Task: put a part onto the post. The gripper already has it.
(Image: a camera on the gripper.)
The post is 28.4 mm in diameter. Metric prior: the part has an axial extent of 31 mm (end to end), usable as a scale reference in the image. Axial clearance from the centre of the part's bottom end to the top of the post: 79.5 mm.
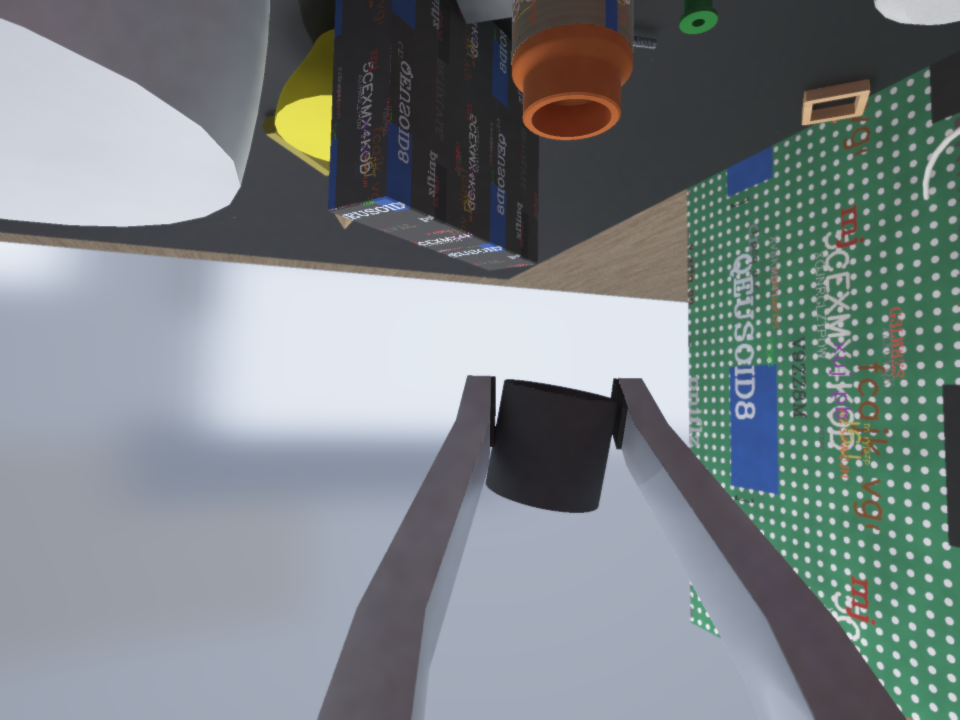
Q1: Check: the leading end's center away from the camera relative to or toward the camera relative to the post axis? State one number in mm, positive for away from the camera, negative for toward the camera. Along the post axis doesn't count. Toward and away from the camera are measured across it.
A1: +3.7
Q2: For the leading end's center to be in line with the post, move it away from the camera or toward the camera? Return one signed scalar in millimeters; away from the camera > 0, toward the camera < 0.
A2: -3.7
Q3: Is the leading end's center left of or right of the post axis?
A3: left
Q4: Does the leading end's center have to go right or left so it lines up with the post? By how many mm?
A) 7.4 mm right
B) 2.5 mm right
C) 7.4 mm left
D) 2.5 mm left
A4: B
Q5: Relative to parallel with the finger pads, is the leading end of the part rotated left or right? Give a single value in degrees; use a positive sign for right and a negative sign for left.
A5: +9
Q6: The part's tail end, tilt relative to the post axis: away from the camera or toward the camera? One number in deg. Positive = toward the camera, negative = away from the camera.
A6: -6
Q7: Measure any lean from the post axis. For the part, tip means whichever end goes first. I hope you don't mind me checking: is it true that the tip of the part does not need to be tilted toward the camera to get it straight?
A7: Yes
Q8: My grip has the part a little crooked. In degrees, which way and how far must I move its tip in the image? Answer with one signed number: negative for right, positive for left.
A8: 10°
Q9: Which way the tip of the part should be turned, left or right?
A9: It should be turned to the left.
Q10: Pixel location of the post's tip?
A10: [571, 119]
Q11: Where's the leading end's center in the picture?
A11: [560, 389]
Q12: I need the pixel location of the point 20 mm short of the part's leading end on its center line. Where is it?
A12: [548, 456]
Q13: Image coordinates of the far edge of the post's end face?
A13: [570, 139]
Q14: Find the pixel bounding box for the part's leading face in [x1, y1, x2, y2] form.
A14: [504, 378, 618, 401]
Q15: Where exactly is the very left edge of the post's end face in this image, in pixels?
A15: [524, 121]
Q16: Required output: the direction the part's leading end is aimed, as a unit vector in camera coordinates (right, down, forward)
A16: [0.17, -0.98, -0.05]
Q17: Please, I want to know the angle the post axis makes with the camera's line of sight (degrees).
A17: 64°
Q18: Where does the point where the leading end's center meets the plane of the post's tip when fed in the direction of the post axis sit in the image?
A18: [562, 125]
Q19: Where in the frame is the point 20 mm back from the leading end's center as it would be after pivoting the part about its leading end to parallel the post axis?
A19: [560, 459]
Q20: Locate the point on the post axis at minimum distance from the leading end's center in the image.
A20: [569, 389]
